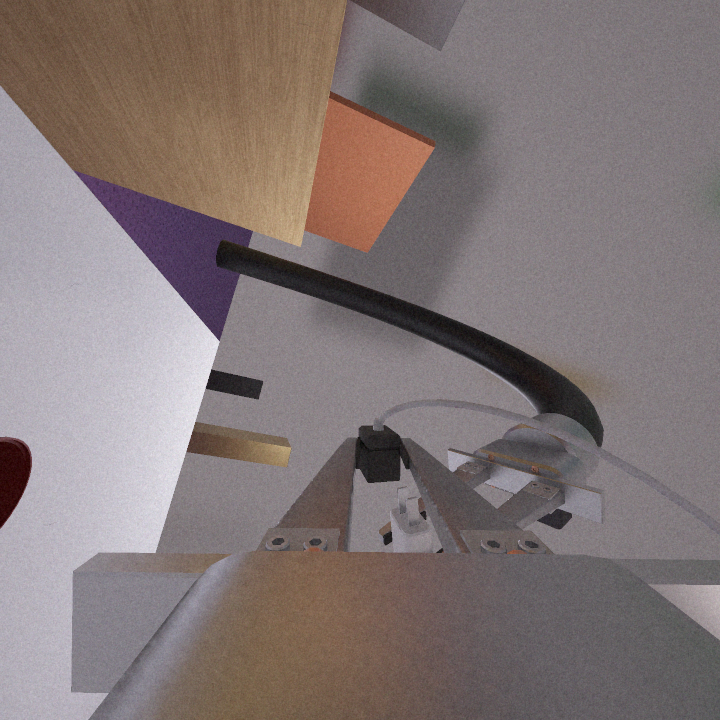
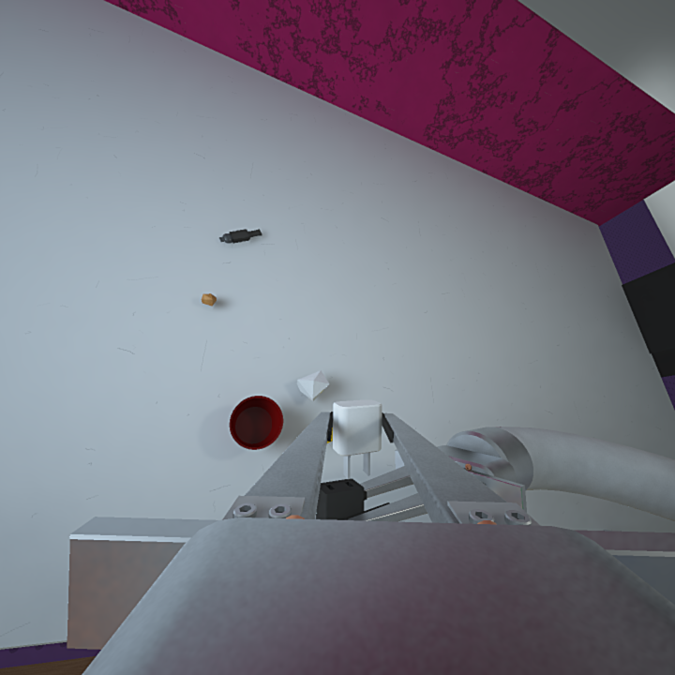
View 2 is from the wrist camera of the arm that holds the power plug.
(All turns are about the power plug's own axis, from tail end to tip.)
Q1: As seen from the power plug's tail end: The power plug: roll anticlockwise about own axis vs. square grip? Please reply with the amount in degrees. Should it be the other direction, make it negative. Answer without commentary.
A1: 22

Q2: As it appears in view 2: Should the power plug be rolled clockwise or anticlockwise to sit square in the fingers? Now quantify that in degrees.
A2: clockwise, 22°

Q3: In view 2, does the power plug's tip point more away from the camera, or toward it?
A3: away

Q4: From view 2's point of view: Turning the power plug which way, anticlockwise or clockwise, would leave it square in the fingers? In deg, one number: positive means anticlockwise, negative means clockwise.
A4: -22

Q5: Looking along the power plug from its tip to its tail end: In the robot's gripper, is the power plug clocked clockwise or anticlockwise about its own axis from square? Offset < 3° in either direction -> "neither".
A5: clockwise
